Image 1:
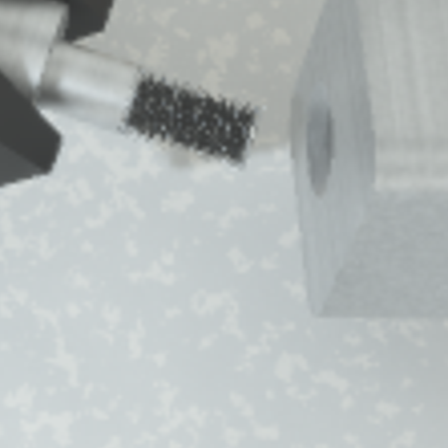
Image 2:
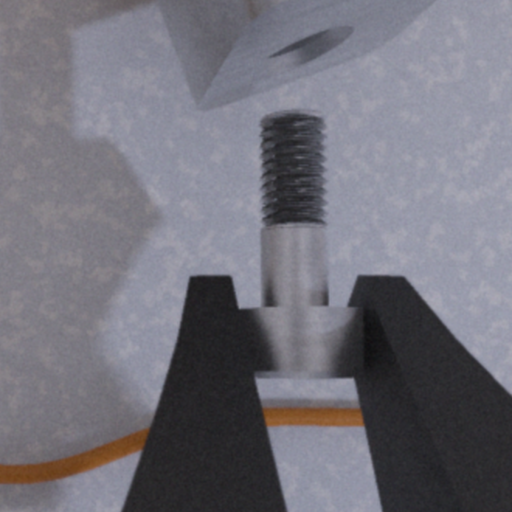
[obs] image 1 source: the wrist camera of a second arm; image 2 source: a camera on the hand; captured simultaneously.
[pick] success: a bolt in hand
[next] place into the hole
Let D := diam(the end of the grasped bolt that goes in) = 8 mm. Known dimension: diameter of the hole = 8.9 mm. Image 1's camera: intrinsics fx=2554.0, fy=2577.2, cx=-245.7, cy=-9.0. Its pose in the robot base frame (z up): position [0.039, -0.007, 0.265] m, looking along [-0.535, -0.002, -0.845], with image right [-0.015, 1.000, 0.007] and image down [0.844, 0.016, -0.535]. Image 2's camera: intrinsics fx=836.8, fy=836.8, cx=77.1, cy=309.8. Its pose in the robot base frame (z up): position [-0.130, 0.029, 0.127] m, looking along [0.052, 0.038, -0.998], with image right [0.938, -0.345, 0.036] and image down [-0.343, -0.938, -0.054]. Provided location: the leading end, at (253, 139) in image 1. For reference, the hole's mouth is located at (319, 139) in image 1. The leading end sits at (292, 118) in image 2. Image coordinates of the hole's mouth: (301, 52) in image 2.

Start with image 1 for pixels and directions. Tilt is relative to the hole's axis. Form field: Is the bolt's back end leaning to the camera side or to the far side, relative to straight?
The back end leans 11° to the far side.

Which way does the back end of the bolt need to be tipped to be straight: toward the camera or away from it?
The back end needs to be tipped toward the camera.

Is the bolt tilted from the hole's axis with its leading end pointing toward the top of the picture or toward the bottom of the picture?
down

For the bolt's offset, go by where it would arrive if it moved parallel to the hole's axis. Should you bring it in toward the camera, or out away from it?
In toward the camera

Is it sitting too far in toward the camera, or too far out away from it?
Too far out away from it
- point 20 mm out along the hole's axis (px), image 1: (126, 136)
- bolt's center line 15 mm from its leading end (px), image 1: (116, 95)
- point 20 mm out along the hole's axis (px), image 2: (364, 216)
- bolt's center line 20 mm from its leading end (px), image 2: (294, 286)
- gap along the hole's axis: 0.60 cm
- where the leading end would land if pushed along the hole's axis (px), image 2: (274, 71)
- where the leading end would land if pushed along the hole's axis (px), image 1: (310, 140)

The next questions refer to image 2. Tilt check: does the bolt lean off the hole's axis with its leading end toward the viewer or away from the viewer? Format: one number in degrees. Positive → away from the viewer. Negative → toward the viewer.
+7

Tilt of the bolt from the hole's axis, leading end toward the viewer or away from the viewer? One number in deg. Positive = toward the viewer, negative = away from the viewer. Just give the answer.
-7
